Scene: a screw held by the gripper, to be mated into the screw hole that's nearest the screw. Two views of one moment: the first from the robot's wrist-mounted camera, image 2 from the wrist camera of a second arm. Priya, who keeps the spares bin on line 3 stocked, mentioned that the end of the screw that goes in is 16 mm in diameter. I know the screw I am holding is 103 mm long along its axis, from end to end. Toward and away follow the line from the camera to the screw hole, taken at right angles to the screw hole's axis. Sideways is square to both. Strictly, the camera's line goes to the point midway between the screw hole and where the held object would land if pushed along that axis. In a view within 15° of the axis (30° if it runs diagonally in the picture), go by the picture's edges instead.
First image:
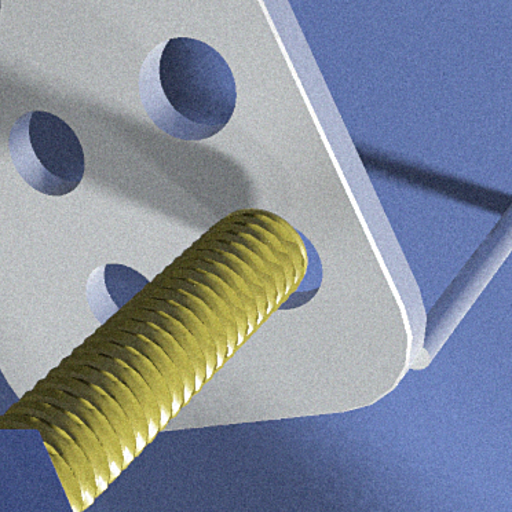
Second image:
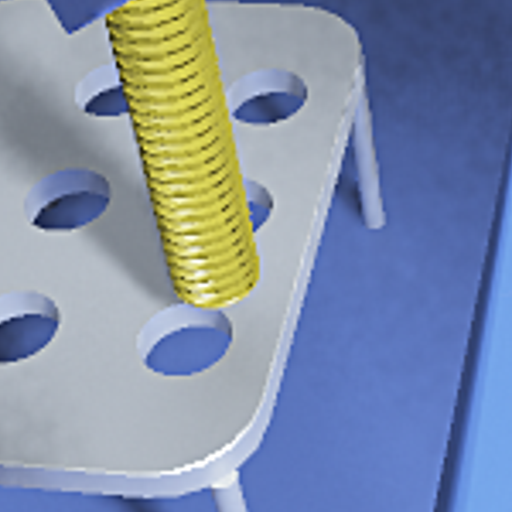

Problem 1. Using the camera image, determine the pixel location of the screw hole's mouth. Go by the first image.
[271, 265]

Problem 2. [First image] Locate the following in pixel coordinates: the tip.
[259, 252]

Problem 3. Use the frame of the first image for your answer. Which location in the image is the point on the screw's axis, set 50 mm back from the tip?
[80, 425]

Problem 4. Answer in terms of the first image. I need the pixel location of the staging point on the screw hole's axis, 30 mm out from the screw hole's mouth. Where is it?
[180, 356]

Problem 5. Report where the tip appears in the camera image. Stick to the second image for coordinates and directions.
[217, 277]

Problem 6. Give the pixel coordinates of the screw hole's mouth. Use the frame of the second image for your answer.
[184, 338]

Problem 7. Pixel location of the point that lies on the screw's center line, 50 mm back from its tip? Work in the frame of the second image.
[168, 64]

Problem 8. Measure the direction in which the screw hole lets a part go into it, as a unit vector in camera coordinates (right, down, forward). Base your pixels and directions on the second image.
[0.06, 0.73, 0.69]

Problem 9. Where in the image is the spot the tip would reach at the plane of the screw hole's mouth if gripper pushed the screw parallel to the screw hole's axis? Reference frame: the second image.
[226, 314]

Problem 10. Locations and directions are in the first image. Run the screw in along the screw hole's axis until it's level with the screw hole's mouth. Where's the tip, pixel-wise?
[288, 223]

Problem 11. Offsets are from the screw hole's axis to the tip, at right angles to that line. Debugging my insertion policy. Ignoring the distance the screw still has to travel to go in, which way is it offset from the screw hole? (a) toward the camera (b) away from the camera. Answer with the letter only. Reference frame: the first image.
a

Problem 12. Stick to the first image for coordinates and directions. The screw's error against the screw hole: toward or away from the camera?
Toward

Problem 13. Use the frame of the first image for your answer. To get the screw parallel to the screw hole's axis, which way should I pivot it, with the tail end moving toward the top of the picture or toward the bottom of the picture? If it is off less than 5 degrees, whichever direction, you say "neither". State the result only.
neither

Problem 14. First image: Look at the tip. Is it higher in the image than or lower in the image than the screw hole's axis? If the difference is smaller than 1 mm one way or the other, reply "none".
Higher

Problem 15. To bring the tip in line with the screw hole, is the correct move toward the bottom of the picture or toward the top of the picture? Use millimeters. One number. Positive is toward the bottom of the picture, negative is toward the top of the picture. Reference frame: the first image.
2.8

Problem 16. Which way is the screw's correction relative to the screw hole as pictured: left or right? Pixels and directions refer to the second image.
Left

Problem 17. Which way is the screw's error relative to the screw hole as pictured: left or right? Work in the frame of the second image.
Right

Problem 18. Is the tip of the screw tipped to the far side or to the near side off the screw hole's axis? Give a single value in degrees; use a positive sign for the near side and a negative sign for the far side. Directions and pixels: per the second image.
0
